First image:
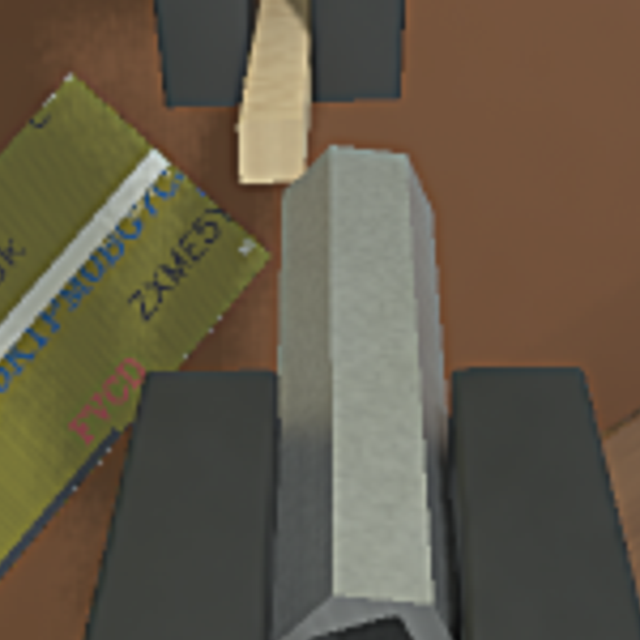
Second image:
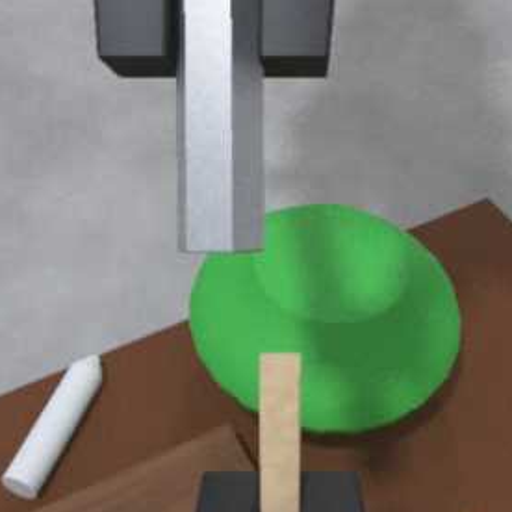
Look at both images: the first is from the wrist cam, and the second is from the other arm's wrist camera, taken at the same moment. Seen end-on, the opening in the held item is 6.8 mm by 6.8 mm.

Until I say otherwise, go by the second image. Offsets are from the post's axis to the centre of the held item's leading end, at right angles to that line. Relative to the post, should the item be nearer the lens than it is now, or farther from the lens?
Farther
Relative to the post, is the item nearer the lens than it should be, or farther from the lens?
Nearer
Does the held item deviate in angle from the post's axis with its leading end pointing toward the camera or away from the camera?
Toward
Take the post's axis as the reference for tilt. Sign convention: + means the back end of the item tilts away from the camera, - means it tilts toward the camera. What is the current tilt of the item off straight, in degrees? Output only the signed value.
+17
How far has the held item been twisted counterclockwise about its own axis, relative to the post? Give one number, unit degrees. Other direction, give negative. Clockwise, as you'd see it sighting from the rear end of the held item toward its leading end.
19
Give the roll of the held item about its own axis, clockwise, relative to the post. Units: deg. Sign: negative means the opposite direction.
-19
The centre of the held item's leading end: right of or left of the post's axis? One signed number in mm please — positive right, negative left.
-8.8
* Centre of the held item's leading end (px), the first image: (357, 199)
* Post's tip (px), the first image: (271, 151)
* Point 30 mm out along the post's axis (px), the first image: (253, 293)
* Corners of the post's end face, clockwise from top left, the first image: (237, 122), (302, 119), (304, 181), (240, 183)
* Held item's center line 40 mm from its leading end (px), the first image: (367, 594)
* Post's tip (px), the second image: (280, 362)
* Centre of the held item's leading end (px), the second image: (220, 251)
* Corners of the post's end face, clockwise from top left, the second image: (260, 353), (299, 353), (300, 372), (259, 372)
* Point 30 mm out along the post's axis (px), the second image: (280, 177)
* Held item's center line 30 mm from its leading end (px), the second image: (218, 47)
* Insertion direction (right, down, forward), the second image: [0.00, 0.96, 0.28]
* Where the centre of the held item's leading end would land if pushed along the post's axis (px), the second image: (223, 373)
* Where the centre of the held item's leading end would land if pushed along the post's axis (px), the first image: (358, 115)
